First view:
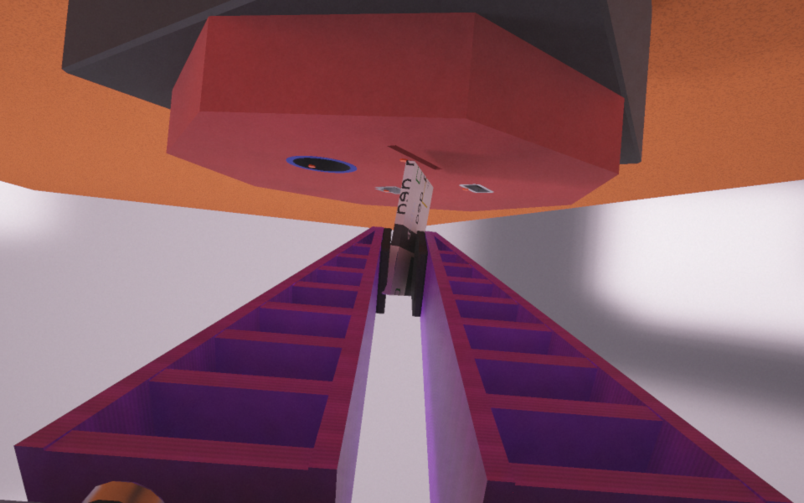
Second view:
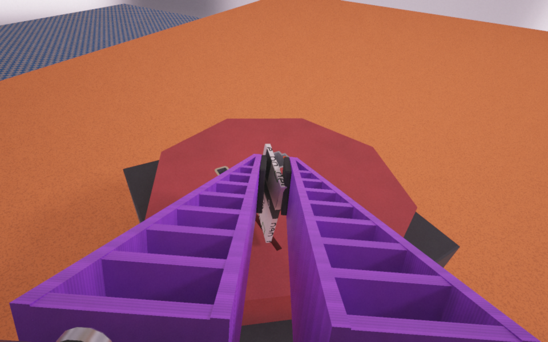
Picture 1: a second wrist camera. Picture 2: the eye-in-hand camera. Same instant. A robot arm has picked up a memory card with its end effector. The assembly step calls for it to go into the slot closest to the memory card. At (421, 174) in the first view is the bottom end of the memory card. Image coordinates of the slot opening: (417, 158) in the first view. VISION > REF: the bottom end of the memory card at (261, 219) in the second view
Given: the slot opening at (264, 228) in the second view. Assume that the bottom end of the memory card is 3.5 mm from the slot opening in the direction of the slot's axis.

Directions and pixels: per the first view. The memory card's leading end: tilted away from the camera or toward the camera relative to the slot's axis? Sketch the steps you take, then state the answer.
If it were straight, the memory card would be seen about 78° from end-on
It's seen about 76° from end-on
Its rear end leans 78 - 76 = 2° toward the camera, so its leading end points away from the camera
=> away

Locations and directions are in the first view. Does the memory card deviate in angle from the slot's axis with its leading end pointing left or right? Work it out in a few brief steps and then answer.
Leading end at (421, 174)
30 mm back along its center line: (400, 287)
If it were straight, that would be at (411, 288)
The difference has a component of 11.1 px left
At about 3.86 px/mm, that's 11.1 / 3.86 = 2.9 mm
Its rear end leans asin(2.9 / 30) = 6° that way, so its leading end points right
=> right

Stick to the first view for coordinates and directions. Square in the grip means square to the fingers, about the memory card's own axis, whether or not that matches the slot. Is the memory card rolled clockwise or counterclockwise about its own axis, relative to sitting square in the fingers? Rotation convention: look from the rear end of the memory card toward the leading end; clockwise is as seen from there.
counterclockwise

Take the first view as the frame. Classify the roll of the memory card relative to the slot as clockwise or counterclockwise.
clockwise

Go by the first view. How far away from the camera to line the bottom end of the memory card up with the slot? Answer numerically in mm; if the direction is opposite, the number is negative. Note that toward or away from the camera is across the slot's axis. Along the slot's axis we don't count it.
-2.2
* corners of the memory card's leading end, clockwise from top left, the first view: (406, 159), (414, 160), (433, 186), (426, 185)
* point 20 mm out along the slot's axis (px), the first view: (410, 236)
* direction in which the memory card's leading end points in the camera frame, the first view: [0.18, -0.98, 0.07]
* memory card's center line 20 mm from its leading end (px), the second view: (269, 187)
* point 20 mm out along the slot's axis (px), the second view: (267, 195)
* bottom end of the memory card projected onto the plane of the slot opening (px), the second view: (261, 224)
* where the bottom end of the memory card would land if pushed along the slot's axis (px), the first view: (422, 161)
